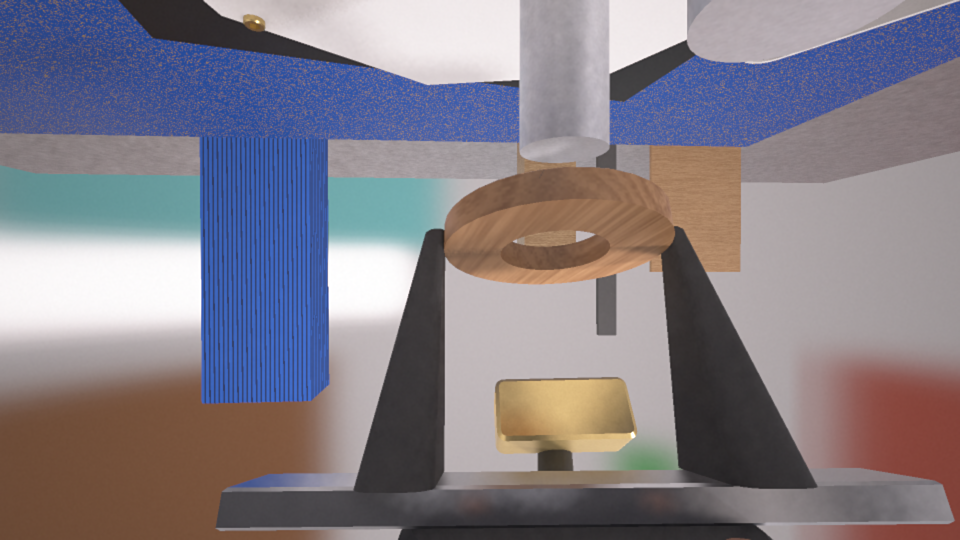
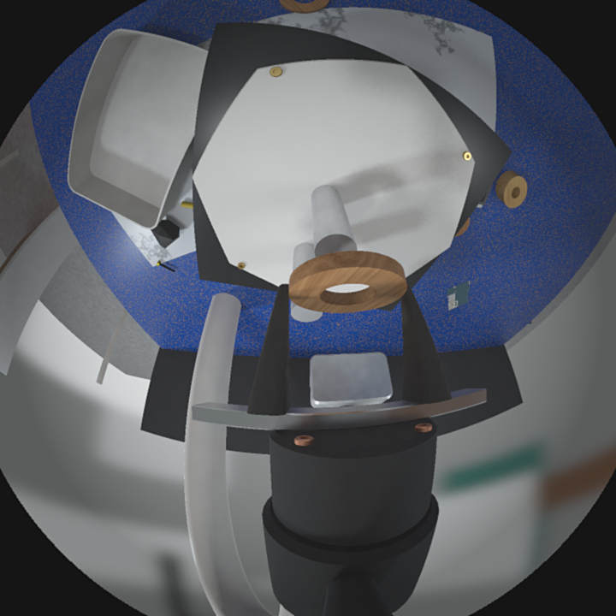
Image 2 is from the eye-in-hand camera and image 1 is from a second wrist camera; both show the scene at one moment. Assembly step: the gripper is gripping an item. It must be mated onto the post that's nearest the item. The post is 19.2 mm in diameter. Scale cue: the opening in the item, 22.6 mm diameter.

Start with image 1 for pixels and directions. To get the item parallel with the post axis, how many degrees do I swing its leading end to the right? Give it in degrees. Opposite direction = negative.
+4.0

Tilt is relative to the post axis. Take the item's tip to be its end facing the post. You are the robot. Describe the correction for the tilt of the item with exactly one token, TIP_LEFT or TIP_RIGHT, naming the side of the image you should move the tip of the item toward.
TIP_RIGHT

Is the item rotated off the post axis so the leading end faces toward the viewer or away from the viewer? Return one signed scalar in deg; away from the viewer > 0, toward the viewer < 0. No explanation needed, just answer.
+18.2

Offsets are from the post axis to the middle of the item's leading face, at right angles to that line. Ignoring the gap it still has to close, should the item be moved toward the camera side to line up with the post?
No

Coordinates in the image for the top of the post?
(563, 151)

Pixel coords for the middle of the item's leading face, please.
(552, 226)

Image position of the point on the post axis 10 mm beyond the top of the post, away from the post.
(563, 196)

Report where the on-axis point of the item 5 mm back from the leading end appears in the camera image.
(553, 248)

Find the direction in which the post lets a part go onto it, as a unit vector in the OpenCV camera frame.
[0.00, -1.00, -0.01]

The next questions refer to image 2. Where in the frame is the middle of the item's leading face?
(347, 281)

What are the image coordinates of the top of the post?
(336, 251)

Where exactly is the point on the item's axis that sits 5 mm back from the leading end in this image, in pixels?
(348, 293)

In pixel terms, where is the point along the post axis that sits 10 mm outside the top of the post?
(338, 266)

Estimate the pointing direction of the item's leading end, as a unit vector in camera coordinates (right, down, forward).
[-0.01, -0.95, 0.31]

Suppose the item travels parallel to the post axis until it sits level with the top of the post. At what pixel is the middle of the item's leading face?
(341, 255)

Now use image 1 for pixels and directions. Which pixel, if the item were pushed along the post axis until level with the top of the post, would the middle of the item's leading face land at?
(552, 148)

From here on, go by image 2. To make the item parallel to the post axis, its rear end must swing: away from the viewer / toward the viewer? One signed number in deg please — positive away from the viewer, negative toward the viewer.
-18.0

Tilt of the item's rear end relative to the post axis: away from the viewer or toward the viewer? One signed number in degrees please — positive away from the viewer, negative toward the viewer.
+18.0
